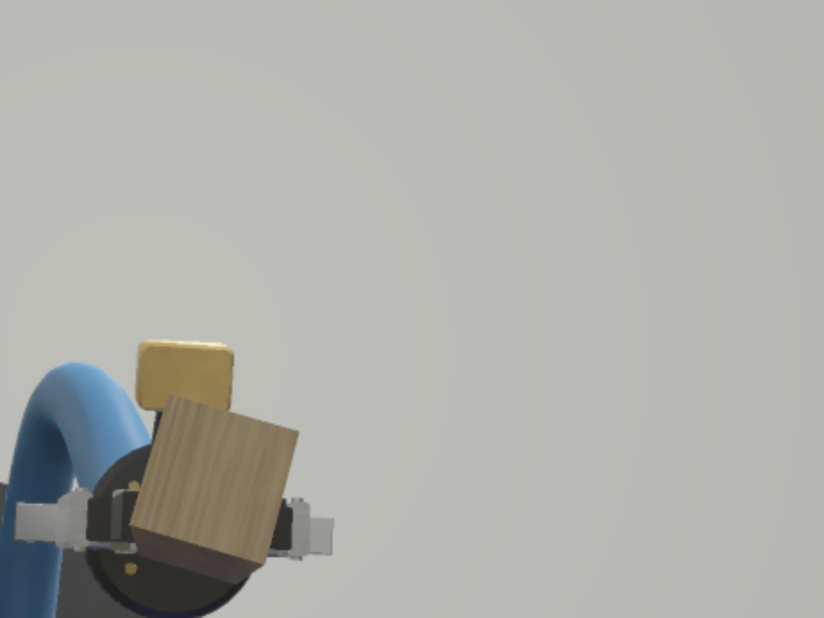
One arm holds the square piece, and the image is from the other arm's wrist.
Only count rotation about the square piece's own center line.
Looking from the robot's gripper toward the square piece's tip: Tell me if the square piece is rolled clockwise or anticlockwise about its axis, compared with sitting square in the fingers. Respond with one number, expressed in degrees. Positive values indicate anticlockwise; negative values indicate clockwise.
14
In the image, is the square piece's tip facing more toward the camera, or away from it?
toward
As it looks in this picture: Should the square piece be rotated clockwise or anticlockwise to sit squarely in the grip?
anticlockwise
